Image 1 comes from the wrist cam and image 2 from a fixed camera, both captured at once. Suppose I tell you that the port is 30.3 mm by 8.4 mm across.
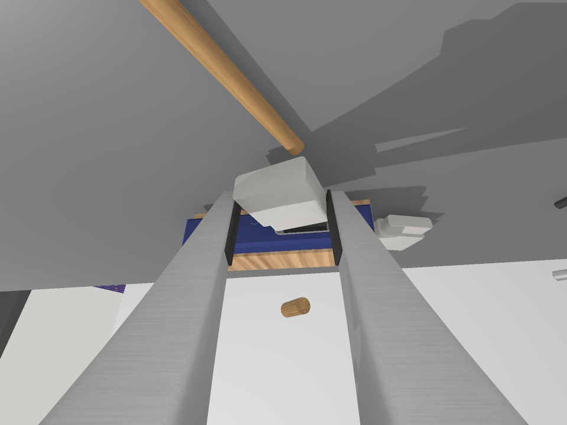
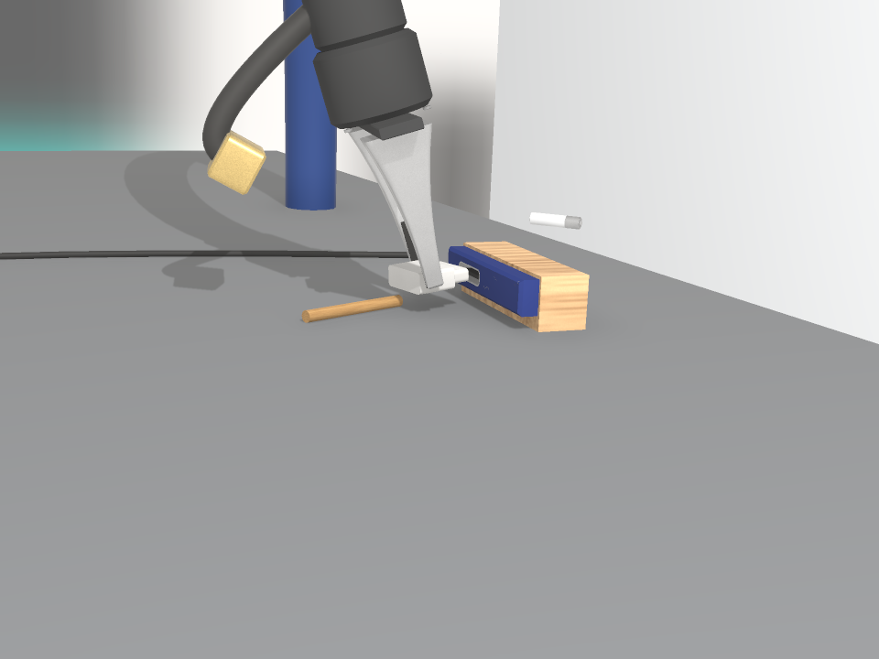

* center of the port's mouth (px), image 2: x=469, y=273
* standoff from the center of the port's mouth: 10.0 mm
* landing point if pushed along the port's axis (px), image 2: x=469, y=270
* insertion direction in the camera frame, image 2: [0.93, -0.05, 0.36]

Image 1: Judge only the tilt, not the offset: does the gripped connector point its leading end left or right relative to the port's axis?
right

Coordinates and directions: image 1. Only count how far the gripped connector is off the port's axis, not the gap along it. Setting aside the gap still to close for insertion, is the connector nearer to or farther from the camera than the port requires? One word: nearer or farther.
nearer

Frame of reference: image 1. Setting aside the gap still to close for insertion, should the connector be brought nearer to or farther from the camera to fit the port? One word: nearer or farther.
farther
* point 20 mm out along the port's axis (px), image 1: x=298, y=206
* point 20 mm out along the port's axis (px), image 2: x=437, y=274
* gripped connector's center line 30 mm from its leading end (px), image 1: x=273, y=185
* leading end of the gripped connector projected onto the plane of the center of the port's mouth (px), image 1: x=303, y=228

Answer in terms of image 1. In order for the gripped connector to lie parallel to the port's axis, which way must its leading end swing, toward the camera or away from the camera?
away
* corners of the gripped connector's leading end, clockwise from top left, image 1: x=275, y=218, x=330, y=206, x=331, y=220, x=274, y=232
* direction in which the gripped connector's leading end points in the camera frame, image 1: [0.43, 0.48, 0.76]
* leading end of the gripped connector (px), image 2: x=453, y=270

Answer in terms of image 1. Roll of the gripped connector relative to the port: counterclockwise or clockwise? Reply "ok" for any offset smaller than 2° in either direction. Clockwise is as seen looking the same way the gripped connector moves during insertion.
ok

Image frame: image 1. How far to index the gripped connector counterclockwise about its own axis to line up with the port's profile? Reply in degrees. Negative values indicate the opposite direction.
-0.1
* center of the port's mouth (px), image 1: x=303, y=224
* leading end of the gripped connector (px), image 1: x=301, y=219
